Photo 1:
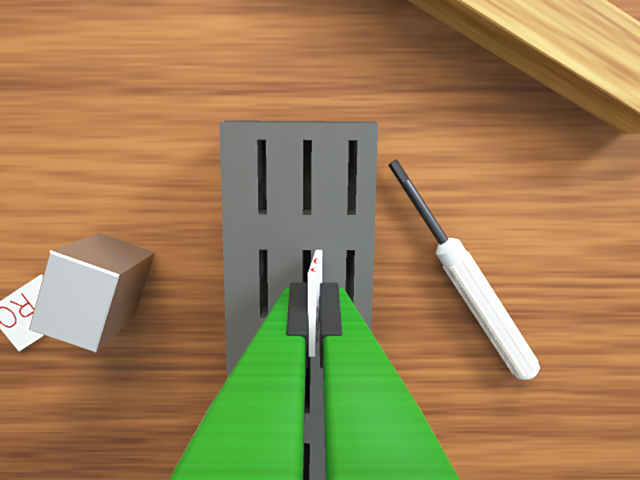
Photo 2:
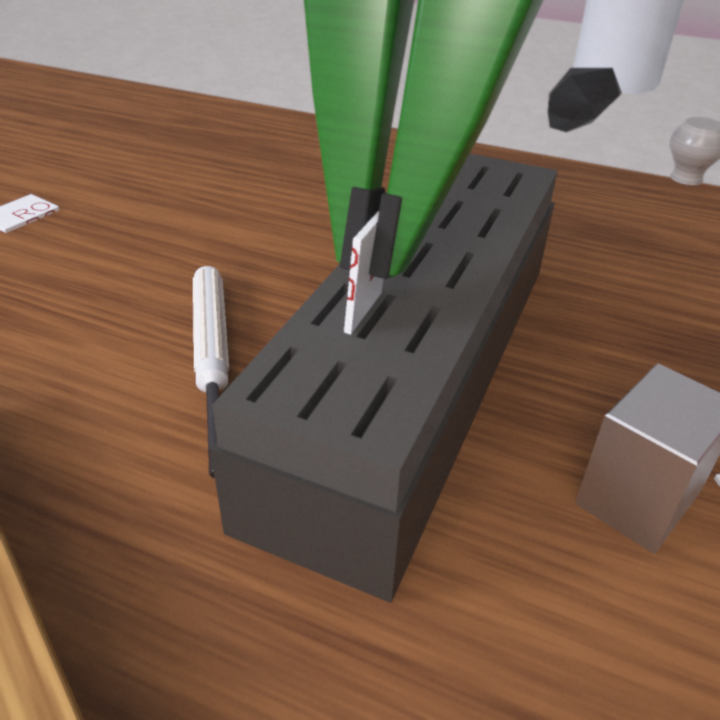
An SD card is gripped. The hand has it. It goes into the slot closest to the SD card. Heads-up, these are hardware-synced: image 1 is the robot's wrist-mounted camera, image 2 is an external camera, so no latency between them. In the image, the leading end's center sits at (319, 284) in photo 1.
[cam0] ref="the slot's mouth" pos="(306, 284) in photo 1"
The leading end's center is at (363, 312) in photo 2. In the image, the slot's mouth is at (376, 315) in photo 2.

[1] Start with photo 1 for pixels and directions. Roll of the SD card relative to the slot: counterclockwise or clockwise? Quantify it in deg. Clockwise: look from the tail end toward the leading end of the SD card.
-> 0°
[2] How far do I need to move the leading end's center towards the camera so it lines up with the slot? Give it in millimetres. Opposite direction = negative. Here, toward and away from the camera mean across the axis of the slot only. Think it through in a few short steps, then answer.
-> Photo 1: leading end at (319, 284), slot at (306, 284)
Photo 2: leading end at (363, 312), slot at (376, 315)
Let g be the gap along the axis, d the offset away from photo 1's camera, and s the offset to the right in photo 1
s ≈ 4.3 mm
In photo 1 it looks -0.5 mm out along the axis: 0.29 g + 0.96 d - 0.05 s = -0.5
In photo 2 it looks 0.9 mm out along the axis: 0.81 g + 0.54 d + 0.21 s = 0.9
Solving: g = 0.2 mm, d = -0.4 mm
Answer: -0.4
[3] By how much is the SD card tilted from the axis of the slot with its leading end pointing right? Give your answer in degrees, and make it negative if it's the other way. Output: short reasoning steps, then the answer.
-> Leading end at (319, 284)
30 mm back along its center line: (312, 314)
If it were straight, that would be at (320, 314)
The difference has a component of 7.7 px left
At about 3.54 px/mm, that's 7.7 / 3.54 = 2.2 mm
Its tail end leans asin(2.2 / 30) = 4° that way, so its leading end points right
Answer: 4
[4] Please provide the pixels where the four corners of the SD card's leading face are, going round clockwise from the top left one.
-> (316, 250), (322, 250), (322, 316), (316, 316)
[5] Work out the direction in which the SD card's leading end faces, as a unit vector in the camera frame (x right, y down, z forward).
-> [0.07, -0.18, 0.98]
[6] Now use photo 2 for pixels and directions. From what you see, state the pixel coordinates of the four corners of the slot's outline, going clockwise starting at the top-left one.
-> (387, 294), (396, 296), (364, 339), (355, 337)
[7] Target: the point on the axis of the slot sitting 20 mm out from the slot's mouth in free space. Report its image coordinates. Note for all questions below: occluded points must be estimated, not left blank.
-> (379, 259)
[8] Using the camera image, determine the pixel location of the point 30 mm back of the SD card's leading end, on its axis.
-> (373, 226)
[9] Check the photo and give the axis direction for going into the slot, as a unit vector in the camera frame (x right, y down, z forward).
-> [-0.02, 0.78, 0.62]
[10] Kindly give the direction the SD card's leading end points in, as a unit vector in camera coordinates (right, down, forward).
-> [-0.09, 0.76, 0.64]
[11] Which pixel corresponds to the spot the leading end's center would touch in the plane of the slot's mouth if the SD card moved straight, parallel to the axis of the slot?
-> (363, 312)
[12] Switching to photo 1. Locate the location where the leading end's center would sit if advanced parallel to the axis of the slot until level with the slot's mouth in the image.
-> (319, 283)
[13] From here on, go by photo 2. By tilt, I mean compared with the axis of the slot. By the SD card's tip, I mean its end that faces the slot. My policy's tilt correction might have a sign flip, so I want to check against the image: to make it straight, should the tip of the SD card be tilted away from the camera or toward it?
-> The tip should be tilted toward the camera.
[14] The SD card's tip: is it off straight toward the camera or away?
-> Away, by 2°.
